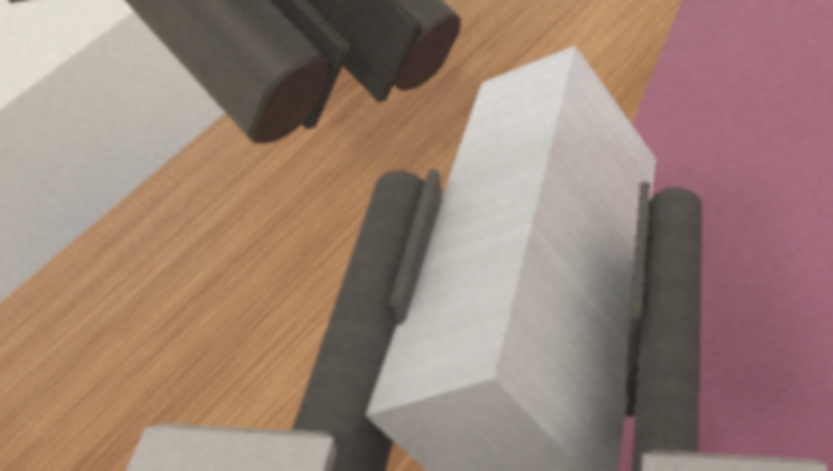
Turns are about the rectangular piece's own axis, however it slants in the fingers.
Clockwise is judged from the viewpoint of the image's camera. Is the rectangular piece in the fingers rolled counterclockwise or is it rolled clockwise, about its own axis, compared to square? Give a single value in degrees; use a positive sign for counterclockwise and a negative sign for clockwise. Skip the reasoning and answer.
+31.4
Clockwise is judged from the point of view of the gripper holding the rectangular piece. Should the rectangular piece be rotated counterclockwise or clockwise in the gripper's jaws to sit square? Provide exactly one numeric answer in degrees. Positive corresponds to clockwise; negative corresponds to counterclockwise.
+31.4
